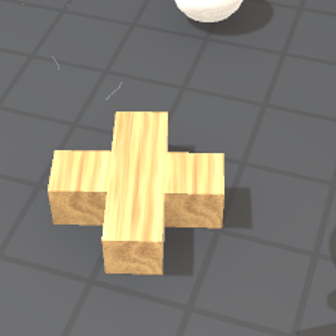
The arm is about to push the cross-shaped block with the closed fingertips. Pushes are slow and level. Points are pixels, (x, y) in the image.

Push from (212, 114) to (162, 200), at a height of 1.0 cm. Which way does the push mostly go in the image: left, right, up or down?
down

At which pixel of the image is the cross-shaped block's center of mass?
(138, 189)

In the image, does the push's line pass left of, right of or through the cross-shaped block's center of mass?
Right of it

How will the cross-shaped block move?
It slides, and turns clockwise by about 20° (seen from above).
